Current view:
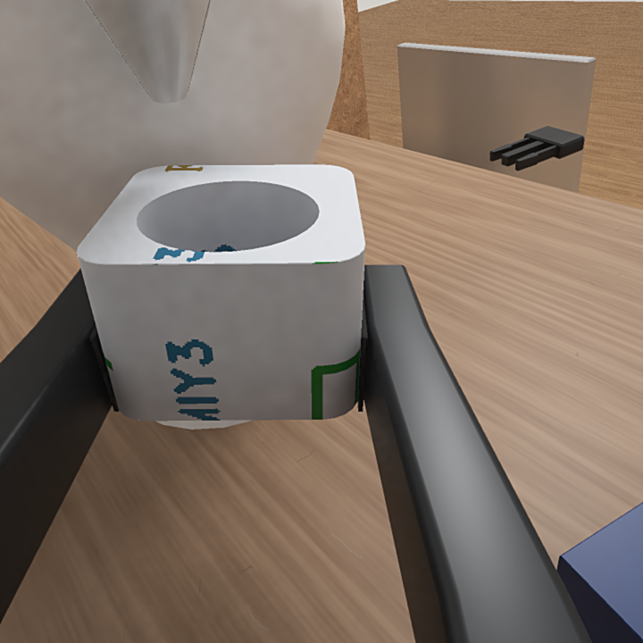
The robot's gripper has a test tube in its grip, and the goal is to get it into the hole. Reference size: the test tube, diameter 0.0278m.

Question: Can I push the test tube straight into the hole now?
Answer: No. Swing the test tube's tail end 2 deg right and 11 deg away from the camera, pivoting on its tip. Move the test tube 8 mm right and 21 mm toward the camera. Then guide it straight in.
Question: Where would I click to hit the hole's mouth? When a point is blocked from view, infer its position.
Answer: [229, 211]
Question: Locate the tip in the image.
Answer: [168, 95]
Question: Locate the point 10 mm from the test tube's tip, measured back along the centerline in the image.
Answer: [157, 37]
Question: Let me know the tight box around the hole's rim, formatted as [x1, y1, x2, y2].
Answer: [137, 181, 318, 251]
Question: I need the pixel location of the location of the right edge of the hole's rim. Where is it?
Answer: [317, 204]
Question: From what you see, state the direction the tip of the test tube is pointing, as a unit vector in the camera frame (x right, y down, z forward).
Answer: [0.00, 0.71, 0.70]
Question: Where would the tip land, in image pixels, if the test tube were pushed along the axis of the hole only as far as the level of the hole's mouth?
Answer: [180, 174]
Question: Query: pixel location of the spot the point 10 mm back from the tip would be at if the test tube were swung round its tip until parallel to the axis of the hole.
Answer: [160, 35]
